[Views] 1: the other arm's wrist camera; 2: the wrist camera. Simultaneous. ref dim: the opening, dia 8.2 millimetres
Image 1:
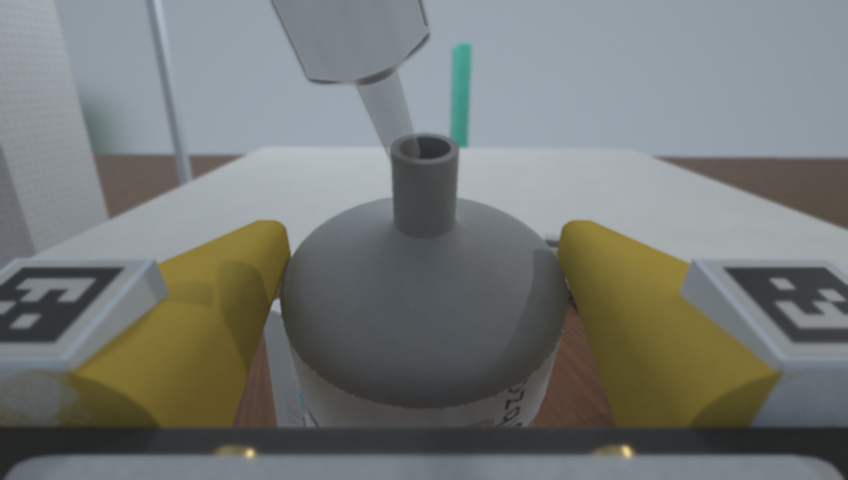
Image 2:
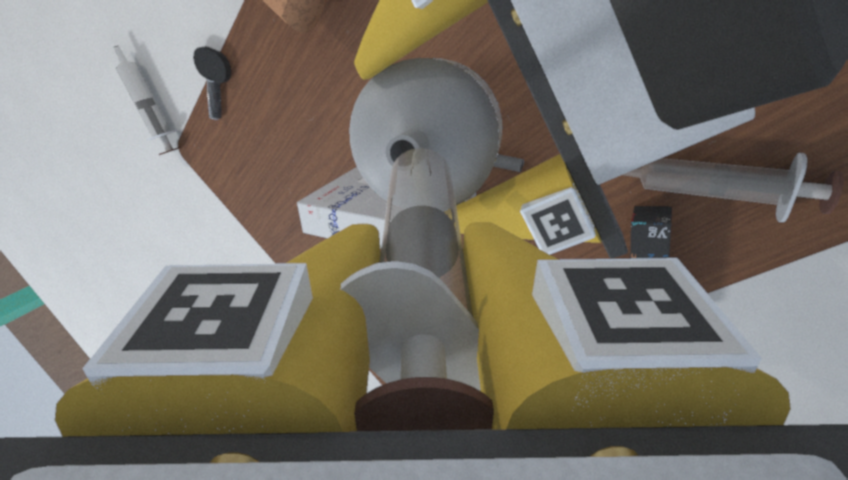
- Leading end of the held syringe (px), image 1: (405, 156)
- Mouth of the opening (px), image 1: (424, 147)
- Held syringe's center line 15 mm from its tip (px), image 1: (369, 58)
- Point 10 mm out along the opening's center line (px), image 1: (425, 83)
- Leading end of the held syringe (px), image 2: (420, 155)
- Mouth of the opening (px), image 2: (402, 153)
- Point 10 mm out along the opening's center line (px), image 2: (394, 159)
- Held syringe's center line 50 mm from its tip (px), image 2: (421, 247)
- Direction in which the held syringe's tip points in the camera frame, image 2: [-0.01, -0.54, 0.84]
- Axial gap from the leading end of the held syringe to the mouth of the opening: 0.8 mm
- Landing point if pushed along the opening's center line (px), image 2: (421, 154)
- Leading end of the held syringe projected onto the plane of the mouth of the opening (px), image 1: (405, 161)
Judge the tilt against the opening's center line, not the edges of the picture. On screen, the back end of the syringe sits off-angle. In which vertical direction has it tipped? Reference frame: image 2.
Down
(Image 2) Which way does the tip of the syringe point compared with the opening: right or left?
Left
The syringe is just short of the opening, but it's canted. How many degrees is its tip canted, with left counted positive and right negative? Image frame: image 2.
+13°
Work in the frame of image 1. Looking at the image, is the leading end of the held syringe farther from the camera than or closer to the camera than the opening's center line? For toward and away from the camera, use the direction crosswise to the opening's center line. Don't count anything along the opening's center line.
Closer
